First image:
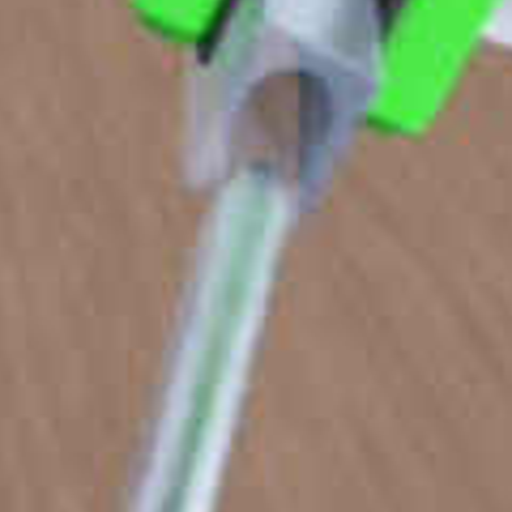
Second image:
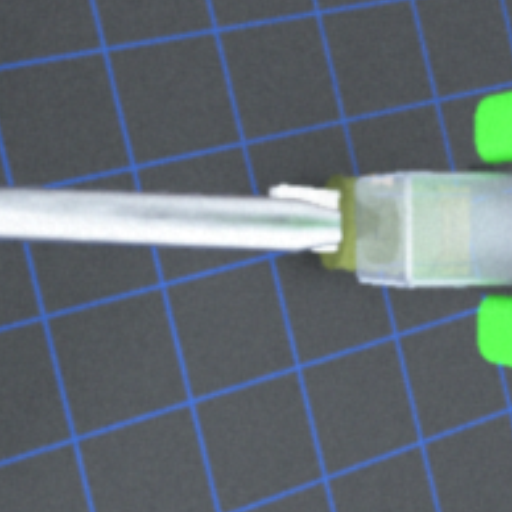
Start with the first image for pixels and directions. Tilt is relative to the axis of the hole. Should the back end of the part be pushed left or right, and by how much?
Right, 10.2°

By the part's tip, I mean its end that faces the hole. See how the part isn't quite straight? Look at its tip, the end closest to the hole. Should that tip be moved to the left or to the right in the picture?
Left

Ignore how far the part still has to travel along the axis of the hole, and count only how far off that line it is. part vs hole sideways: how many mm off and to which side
1.7 mm, left

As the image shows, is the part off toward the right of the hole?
No

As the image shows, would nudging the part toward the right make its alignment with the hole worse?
No

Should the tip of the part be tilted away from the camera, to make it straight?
Yes

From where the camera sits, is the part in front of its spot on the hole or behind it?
behind

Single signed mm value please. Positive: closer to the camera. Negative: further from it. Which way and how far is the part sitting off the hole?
-2.8

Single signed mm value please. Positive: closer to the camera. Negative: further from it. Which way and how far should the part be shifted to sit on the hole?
2.8
